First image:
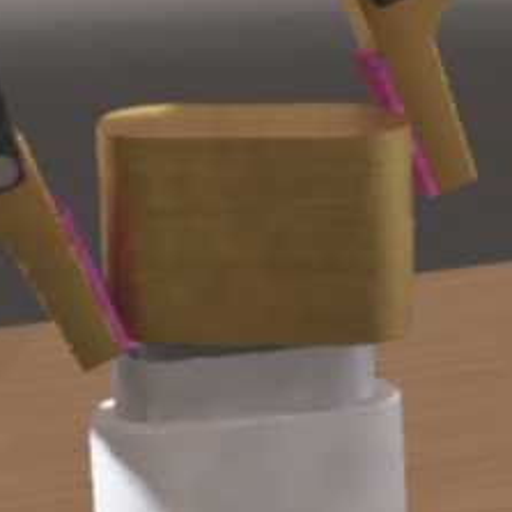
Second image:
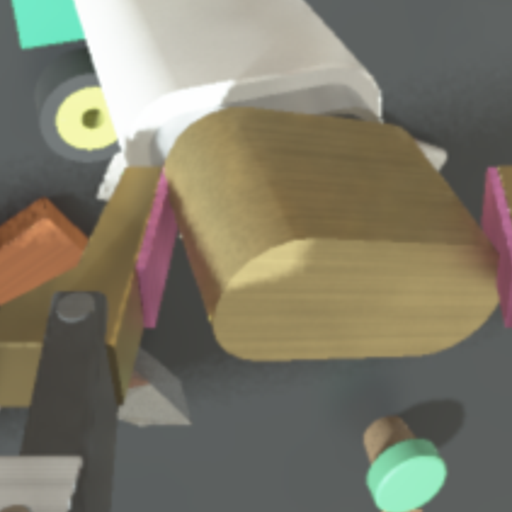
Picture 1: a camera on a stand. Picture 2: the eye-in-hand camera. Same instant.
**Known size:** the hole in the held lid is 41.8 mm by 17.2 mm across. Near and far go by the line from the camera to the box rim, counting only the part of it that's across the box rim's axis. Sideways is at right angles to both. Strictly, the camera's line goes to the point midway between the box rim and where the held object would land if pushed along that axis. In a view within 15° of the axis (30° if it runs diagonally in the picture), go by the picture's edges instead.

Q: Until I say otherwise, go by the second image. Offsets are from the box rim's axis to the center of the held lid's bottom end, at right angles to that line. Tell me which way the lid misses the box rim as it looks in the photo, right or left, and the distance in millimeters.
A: Right, 2 millimeters
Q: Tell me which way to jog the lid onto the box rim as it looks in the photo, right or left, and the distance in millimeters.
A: Left, 2 millimeters
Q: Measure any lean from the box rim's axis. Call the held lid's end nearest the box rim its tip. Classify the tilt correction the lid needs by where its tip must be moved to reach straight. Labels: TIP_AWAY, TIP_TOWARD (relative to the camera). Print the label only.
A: TIP_AWAY
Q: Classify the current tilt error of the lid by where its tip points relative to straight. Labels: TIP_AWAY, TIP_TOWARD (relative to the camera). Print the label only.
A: TIP_TOWARD
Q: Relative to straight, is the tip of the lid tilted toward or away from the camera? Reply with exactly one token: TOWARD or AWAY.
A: TOWARD
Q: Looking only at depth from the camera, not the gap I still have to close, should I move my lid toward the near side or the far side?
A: Toward the near side.
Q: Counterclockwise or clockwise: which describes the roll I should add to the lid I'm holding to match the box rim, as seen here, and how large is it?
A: Counterclockwise, 21°.
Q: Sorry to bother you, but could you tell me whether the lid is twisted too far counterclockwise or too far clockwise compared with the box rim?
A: Clockwise
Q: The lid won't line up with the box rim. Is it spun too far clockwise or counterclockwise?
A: It's spun 21° too far clockwise.
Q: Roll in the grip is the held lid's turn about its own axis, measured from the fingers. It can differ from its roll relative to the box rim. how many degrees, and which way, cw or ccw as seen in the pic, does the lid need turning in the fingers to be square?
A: 22° ccw
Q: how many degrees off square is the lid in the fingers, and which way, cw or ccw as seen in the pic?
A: 22° cw
